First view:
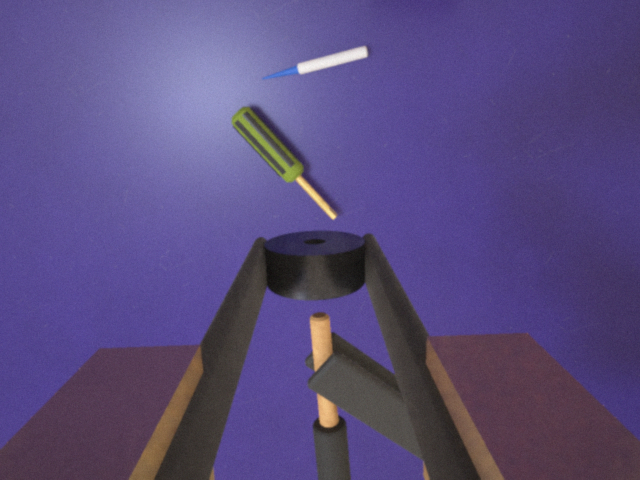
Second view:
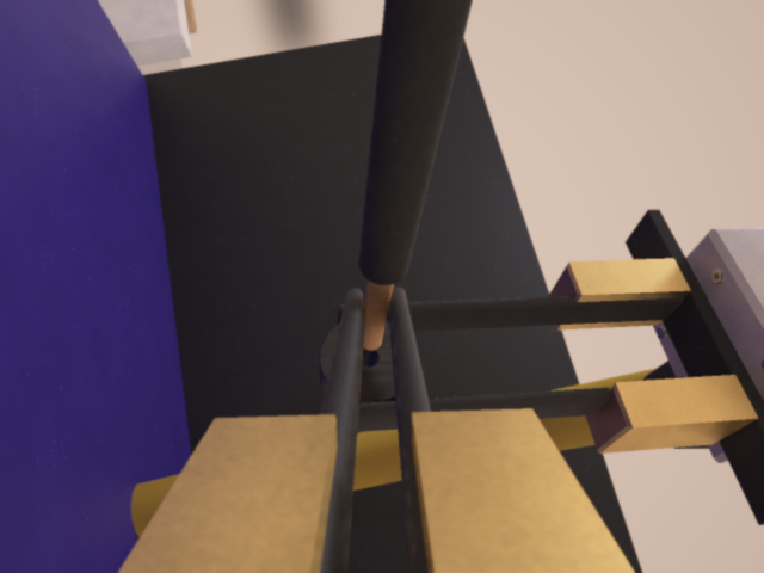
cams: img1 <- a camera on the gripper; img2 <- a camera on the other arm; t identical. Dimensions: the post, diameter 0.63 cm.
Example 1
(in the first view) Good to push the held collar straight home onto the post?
No. Swing the held collar's back end 3° to the left, pivoting on its leading end. Then push it straight on.
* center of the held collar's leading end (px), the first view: (316, 282)
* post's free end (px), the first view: (319, 314)
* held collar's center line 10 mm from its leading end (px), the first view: (315, 251)
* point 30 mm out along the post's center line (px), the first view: (310, 223)
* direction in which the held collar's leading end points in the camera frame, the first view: [0.03, 0.97, 0.24]
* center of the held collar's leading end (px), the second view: (368, 357)
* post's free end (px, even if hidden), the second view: (370, 341)
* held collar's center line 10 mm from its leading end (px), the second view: (366, 371)
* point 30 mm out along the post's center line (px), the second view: (364, 380)
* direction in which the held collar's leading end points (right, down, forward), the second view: [0.09, -0.58, -0.81]
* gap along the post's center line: 11.0 mm
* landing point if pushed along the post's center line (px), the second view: (370, 341)
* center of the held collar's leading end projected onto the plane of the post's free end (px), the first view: (319, 314)
